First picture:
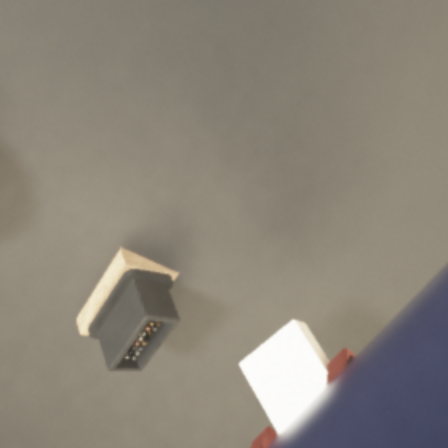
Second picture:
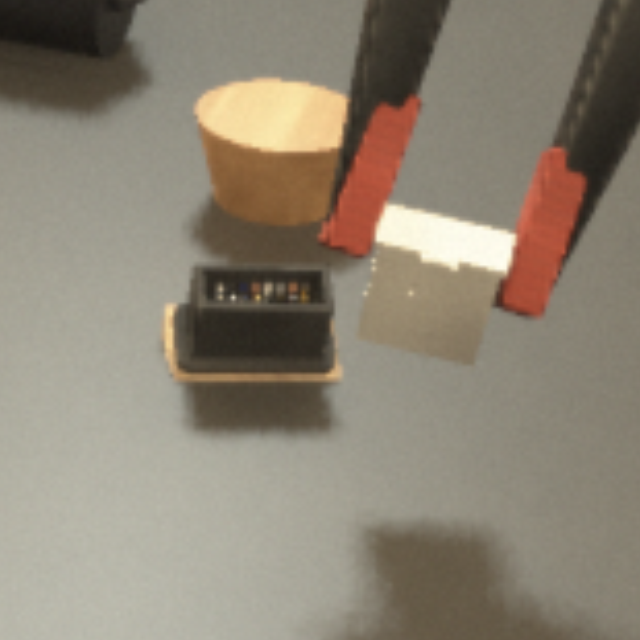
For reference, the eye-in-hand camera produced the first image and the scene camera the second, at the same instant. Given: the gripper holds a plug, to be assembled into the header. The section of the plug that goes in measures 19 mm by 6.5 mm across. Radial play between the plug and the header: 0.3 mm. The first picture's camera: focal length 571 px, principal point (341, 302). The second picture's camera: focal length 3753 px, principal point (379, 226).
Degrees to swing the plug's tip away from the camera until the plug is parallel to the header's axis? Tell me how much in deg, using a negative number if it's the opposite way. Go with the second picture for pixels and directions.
-9.2

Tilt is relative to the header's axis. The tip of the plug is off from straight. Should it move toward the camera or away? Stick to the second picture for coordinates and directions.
toward

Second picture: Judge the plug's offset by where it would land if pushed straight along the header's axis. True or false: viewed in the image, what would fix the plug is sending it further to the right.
False

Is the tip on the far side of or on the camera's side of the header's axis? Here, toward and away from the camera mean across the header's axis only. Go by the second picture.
camera's side

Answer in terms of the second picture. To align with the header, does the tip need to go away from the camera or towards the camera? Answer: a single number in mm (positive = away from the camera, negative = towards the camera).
+15.8

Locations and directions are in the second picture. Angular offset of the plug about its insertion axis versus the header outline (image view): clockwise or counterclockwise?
clockwise
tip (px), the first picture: (271, 342)
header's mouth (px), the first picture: (144, 346)
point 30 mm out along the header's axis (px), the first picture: (179, 446)
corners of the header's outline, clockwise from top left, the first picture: (149, 320), (174, 323), (139, 369), (115, 368)
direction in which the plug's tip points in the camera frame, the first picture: [-0.52, -0.77, 0.36]
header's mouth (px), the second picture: (264, 285)
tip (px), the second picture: (417, 336)
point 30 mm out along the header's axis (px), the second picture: (287, 163)
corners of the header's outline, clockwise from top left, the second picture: (202, 269), (321, 270), (325, 302), (206, 302)
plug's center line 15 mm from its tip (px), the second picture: (431, 287)
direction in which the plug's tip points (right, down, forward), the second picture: [-0.13, 0.53, 0.84]
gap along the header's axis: 14.0 mm
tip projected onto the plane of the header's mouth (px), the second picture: (404, 391)
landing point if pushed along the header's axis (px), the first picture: (252, 302)
